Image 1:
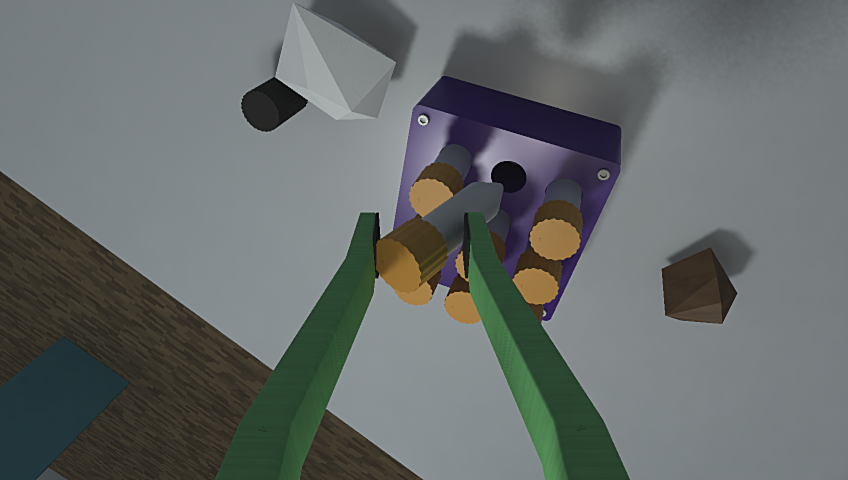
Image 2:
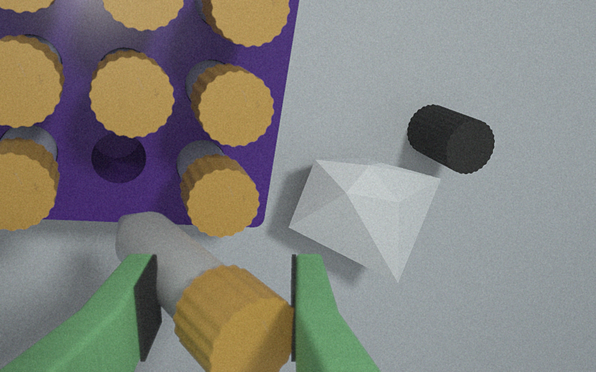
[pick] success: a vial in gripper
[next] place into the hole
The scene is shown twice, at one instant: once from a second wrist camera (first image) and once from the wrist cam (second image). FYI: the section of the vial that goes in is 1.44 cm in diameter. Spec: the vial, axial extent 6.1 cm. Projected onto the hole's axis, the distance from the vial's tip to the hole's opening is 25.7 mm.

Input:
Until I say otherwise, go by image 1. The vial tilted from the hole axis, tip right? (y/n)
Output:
yes
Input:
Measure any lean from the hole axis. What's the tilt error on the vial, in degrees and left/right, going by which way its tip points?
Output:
18° right
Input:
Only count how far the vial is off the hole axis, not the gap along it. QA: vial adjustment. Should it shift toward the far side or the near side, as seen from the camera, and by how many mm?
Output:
Far side, 8.9 mm
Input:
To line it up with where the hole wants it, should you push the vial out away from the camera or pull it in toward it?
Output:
Push out
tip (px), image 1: (499, 187)
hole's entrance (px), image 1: (508, 177)
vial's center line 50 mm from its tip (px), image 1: (418, 248)
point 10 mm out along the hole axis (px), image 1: (504, 188)
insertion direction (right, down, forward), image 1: [0.31, -0.55, 0.77]
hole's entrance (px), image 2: (119, 158)
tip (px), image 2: (125, 221)
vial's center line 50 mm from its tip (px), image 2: (224, 315)
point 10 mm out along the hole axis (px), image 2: (120, 168)
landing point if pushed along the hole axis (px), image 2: (121, 188)
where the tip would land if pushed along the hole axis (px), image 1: (511, 157)
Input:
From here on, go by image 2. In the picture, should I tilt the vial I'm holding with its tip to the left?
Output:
No
